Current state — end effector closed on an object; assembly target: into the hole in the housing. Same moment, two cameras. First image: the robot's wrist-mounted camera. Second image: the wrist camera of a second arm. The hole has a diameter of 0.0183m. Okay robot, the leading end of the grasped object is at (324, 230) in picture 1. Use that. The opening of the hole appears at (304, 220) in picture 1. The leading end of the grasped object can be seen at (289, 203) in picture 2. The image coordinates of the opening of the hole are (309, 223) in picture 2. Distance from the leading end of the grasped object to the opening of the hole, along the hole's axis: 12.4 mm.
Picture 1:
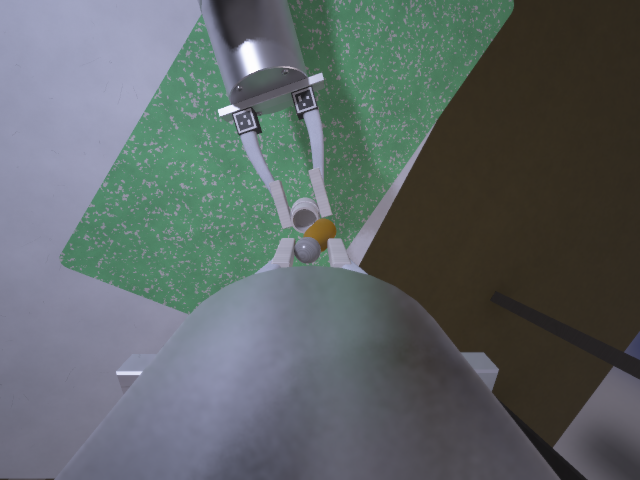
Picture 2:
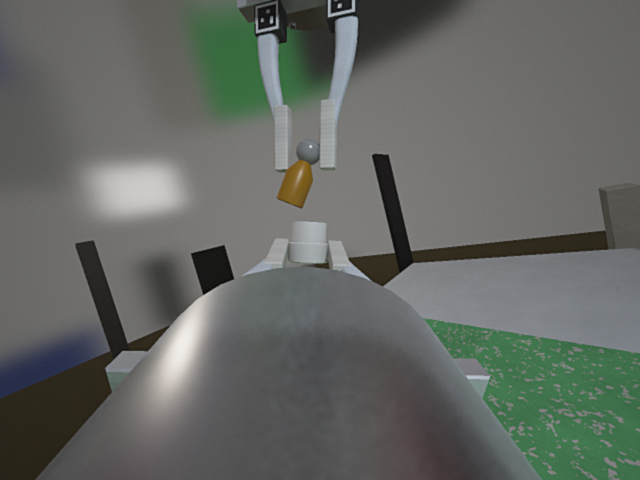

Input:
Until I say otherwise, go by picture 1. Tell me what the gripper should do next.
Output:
Swing the object's rear end 20° to the right, pivoting on its leading end. Shift the object 14.7 mm to the left and 3.3 mm toward the viewer. Then slide it straight in.
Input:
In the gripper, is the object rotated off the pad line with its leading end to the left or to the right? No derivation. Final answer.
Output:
Right
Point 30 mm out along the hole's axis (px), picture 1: (303, 235)
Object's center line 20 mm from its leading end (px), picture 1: (315, 240)
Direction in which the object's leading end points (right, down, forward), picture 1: [0.33, -0.39, 0.86]
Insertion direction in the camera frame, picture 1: [-0.02, -0.41, 0.91]
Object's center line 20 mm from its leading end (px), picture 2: (300, 174)
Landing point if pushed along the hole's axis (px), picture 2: (288, 222)
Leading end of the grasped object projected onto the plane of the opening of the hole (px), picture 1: (323, 224)
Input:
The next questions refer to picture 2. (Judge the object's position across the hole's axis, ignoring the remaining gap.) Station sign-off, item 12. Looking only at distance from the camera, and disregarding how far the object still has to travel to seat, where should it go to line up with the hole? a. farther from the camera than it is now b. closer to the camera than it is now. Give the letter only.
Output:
b
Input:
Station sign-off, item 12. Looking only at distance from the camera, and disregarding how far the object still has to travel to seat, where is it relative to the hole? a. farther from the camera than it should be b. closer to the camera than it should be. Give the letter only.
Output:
a
